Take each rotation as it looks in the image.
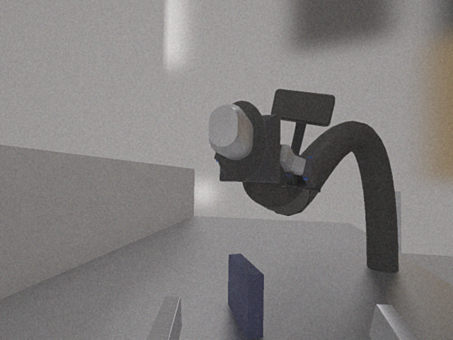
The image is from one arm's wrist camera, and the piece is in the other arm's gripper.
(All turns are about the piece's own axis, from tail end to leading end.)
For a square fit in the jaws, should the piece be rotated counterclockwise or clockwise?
clockwise

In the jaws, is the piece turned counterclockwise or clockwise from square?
counterclockwise

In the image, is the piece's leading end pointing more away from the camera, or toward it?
toward
